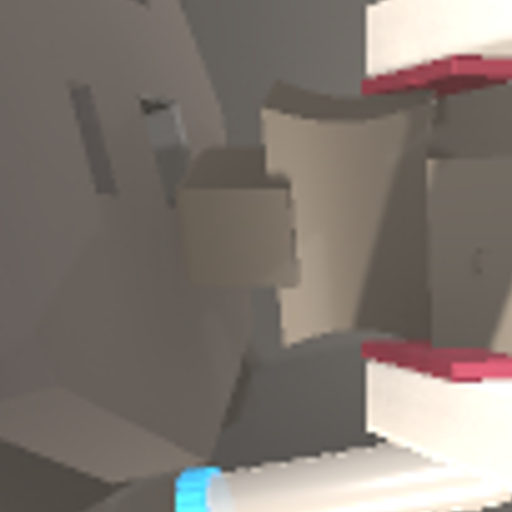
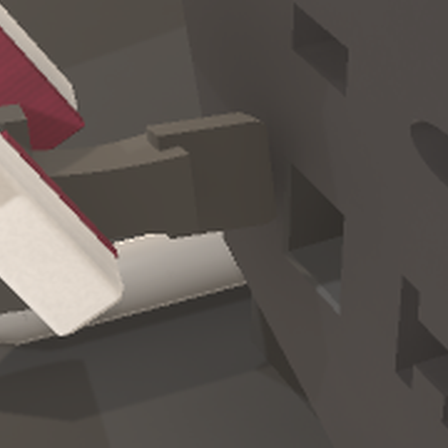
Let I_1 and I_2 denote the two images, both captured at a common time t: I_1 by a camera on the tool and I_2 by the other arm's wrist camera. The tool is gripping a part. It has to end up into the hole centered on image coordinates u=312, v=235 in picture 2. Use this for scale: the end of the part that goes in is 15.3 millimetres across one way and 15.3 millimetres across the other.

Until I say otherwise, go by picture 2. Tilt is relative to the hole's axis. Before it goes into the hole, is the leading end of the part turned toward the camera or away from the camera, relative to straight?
toward
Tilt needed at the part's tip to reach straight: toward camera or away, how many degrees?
Away, 15°
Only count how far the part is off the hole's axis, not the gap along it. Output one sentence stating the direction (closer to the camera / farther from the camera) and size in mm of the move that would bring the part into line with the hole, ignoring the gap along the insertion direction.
Move it 4.8 mm closer to the camera.
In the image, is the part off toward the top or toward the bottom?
Top
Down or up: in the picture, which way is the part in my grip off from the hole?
up
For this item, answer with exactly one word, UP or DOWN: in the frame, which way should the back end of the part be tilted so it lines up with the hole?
DOWN
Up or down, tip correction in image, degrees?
Up 7°
